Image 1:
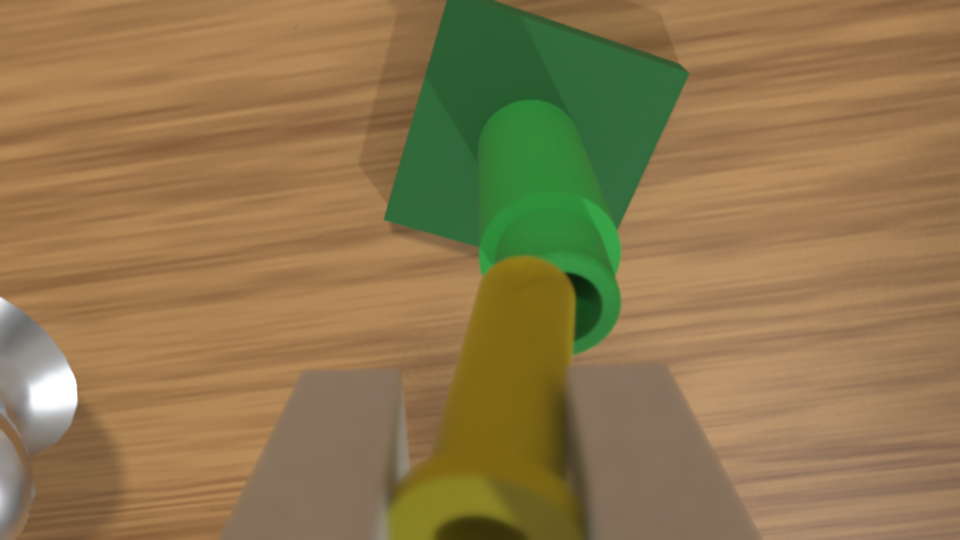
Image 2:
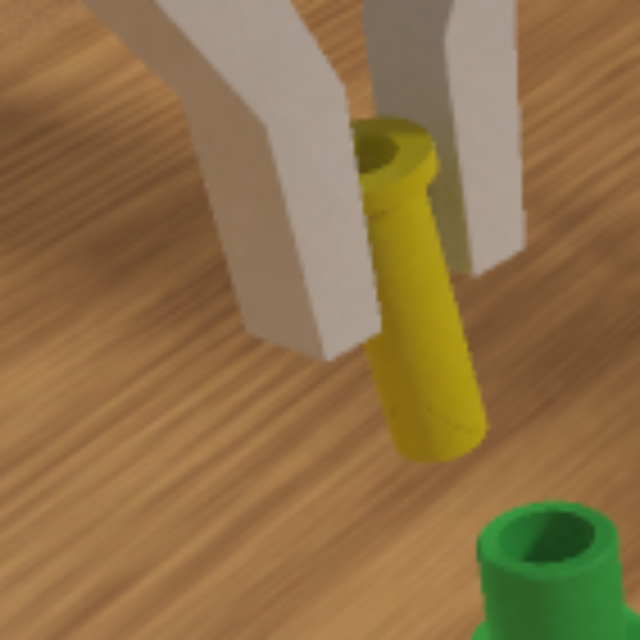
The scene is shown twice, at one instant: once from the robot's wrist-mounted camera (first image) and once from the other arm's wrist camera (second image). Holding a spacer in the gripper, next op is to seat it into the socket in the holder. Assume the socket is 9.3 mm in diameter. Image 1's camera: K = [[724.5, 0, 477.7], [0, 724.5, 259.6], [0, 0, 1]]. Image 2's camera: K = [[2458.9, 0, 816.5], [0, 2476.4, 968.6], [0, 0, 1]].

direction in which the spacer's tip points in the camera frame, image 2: [0.12, 0.66, 0.75]
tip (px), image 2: [439, 433]
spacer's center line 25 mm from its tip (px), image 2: [371, 190]
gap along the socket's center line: 11 mm
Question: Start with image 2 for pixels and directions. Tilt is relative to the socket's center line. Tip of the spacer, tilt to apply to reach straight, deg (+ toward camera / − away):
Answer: 6°
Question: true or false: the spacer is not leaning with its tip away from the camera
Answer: false
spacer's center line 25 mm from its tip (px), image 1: [490, 509]
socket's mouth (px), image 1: [559, 308]
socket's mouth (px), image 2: [546, 536]
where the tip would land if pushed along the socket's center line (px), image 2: [454, 532]
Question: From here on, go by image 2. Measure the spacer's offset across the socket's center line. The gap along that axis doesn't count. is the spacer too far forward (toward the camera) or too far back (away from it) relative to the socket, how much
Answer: too far back, 2 mm
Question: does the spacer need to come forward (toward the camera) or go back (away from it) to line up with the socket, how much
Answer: forward, 2 mm
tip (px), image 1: [525, 299]
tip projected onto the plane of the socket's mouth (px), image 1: [519, 246]
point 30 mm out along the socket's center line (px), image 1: [602, 529]
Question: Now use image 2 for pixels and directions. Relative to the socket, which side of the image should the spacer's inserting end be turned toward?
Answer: Left
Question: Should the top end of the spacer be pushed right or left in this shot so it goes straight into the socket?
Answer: Right.
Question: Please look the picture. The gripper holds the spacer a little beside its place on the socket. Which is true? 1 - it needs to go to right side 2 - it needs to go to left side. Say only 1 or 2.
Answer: 1
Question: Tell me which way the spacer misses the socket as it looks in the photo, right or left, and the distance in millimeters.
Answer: Left, 9 millimeters
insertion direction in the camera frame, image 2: [0.02, 0.74, 0.67]
